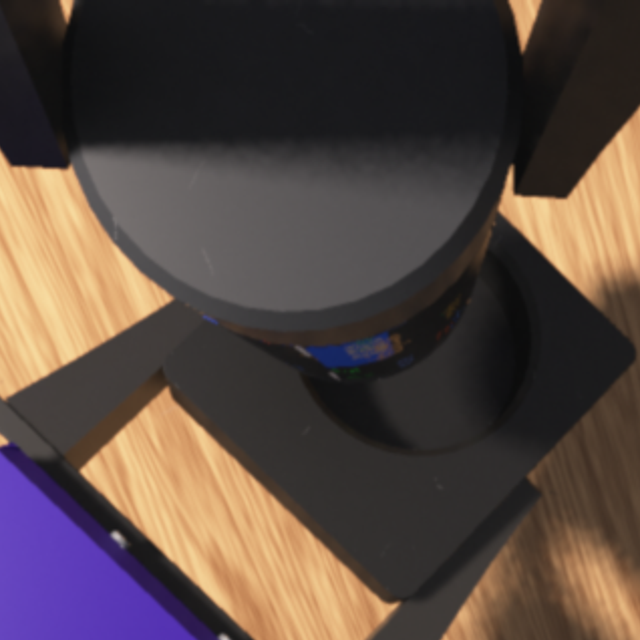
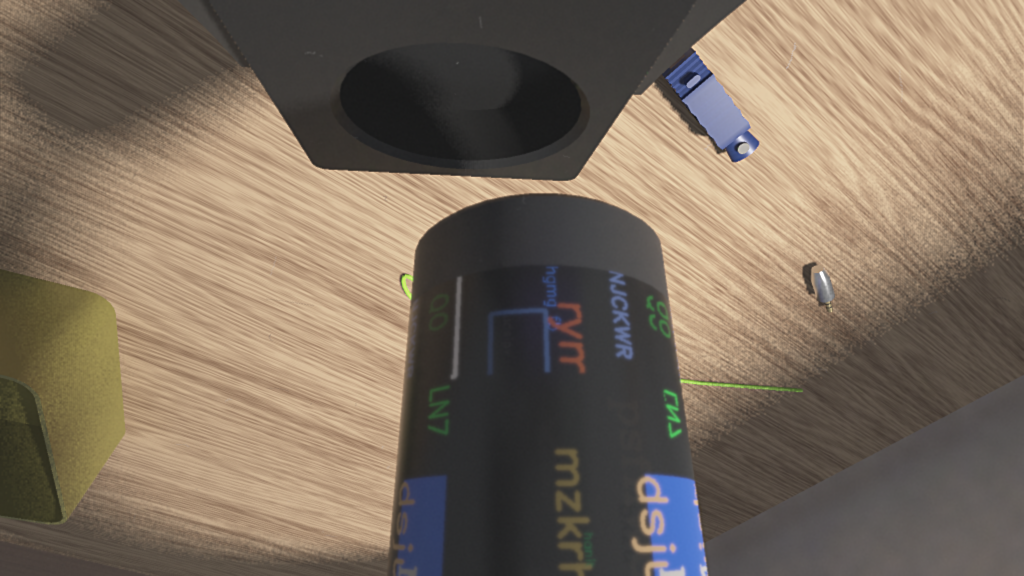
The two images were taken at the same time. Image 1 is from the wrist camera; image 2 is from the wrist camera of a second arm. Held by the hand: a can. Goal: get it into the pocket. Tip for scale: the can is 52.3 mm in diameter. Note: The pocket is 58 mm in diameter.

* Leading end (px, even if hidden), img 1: (351, 255)
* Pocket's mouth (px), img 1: (417, 330)
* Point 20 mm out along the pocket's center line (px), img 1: (431, 301)
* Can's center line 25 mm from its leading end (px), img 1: (342, 230)
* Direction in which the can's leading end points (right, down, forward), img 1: [0.03, -0.13, 0.99]
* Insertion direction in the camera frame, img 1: [-0.13, 0.09, 0.99]
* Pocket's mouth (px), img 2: (462, 121)
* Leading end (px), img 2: (536, 257)
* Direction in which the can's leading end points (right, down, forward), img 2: [0.00, -0.91, 0.42]
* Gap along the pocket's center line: 36 mm
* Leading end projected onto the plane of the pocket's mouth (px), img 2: (536, 102)
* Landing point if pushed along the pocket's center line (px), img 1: (337, 314)
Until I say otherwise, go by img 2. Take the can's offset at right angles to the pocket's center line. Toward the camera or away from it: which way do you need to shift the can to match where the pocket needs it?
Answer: Away
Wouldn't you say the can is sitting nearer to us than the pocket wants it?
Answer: Yes
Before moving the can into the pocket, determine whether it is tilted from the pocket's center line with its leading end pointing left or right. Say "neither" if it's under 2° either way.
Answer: neither
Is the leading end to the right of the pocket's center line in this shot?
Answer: Yes
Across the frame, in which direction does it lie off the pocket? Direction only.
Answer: right
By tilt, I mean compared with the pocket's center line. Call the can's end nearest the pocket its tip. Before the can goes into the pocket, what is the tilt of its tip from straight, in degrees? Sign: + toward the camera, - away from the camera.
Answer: -15.6°
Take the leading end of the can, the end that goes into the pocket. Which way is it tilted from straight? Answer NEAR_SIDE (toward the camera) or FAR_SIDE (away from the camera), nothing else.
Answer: FAR_SIDE
